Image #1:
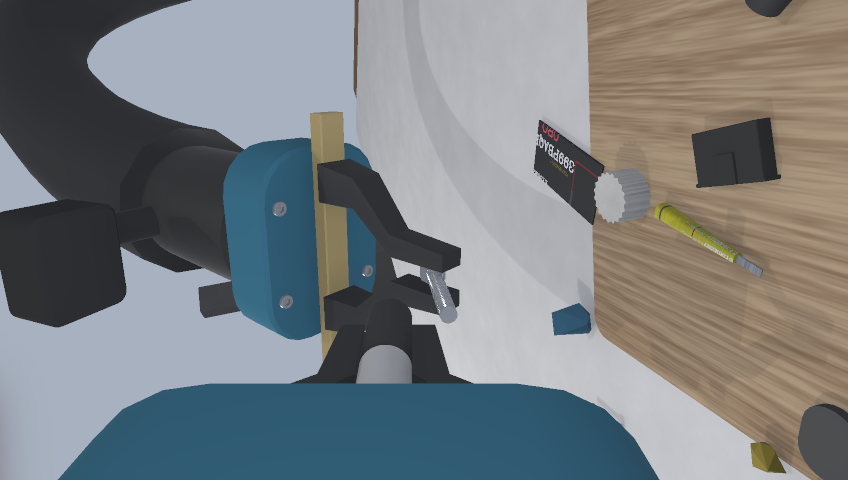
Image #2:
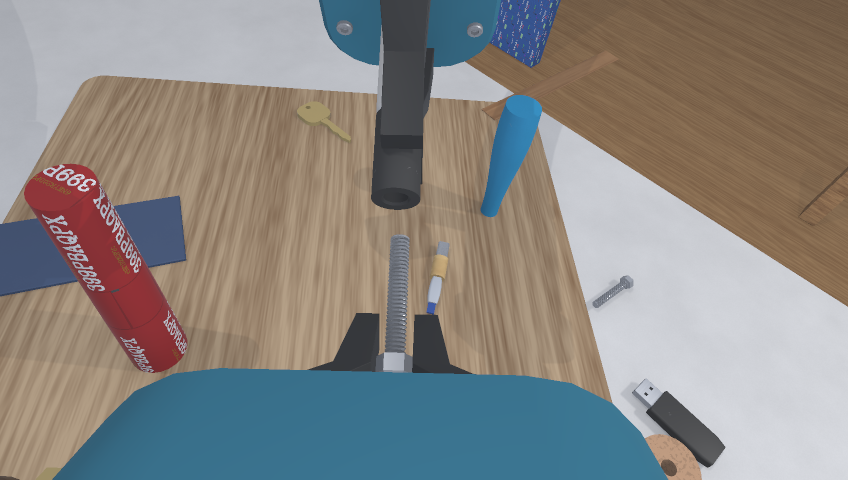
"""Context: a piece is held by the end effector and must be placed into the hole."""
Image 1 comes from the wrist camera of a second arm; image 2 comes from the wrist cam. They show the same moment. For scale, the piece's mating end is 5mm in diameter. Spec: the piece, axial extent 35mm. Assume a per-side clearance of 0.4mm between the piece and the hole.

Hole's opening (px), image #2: (395, 199)
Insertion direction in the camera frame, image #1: [0.01, 0.29, -0.96]
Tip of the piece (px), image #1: (448, 315)
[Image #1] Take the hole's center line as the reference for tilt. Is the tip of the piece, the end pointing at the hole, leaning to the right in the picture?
Yes
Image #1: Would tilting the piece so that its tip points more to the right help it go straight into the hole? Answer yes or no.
no
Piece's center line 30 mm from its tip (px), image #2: (394, 355)
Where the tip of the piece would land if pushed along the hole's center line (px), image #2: (400, 226)
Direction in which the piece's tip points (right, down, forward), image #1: [0.10, 0.29, -0.95]
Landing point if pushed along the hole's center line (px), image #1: (449, 321)
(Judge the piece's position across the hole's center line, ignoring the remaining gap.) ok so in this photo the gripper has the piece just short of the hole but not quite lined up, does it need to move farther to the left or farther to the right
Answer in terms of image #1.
farther to the left
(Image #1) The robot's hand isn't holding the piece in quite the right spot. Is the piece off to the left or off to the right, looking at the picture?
It's off to the right.
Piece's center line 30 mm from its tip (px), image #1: (433, 273)
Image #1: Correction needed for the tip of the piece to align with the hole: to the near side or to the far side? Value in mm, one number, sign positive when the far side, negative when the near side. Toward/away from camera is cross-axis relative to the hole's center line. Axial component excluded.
-1.2
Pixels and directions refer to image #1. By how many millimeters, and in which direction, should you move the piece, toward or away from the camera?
1.2 mm toward the camera
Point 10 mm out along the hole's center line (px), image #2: (394, 239)
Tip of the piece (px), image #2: (400, 238)
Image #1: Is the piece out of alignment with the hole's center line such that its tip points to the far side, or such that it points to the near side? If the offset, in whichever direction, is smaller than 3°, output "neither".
neither
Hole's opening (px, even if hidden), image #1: (390, 318)
